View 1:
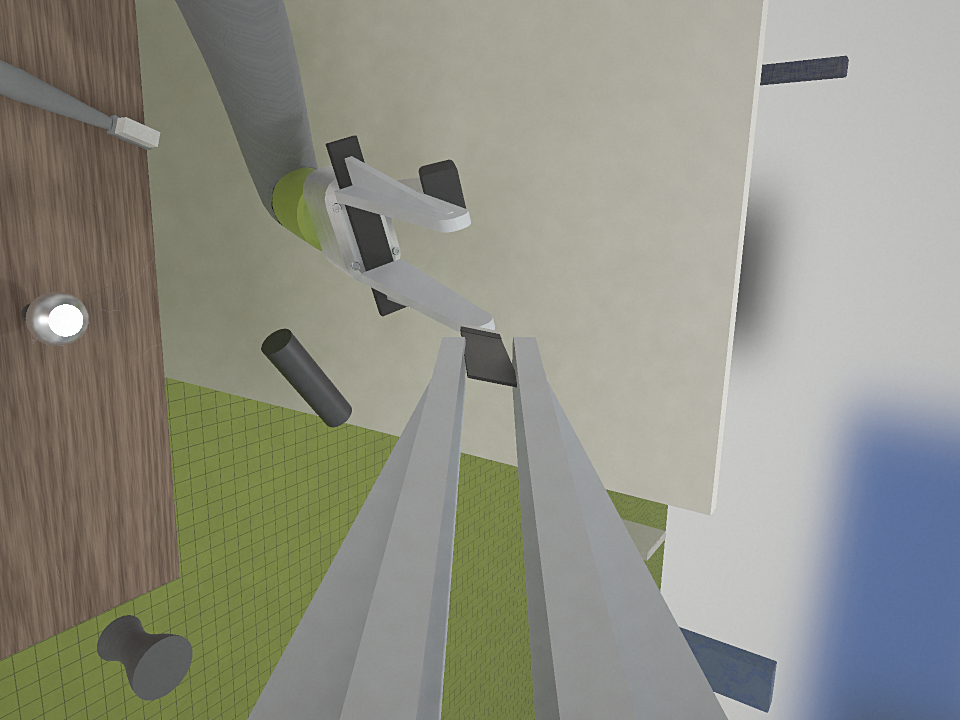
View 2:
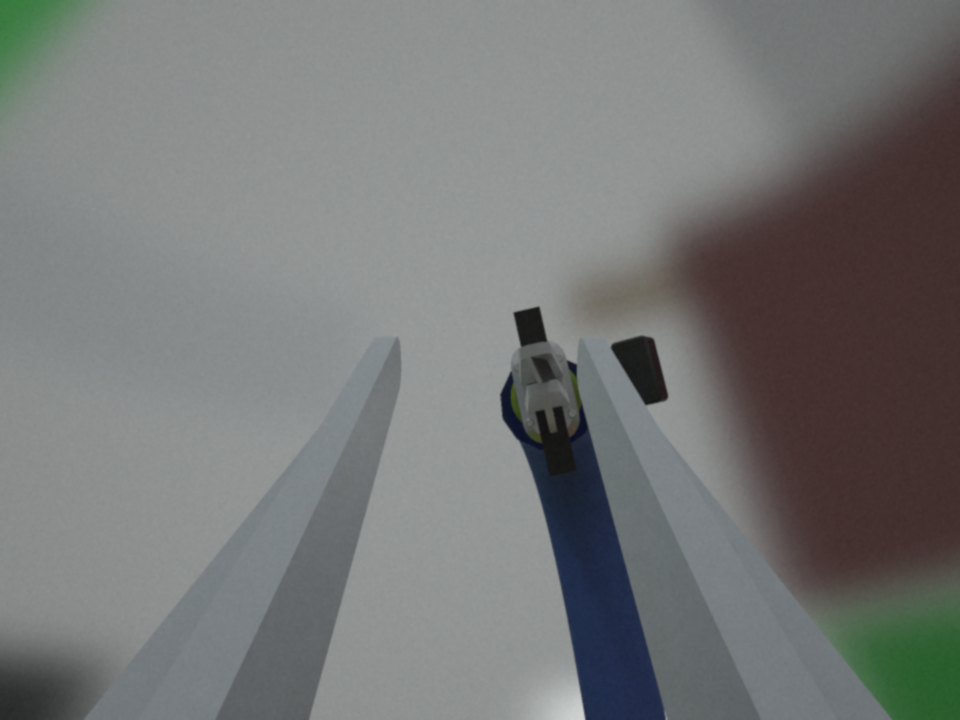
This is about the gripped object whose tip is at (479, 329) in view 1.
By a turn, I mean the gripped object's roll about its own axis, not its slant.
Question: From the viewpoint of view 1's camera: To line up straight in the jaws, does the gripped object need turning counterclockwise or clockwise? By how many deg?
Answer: 12° counterclockwise
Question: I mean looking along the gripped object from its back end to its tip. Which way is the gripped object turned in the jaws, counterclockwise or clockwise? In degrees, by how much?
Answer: 12° clockwise
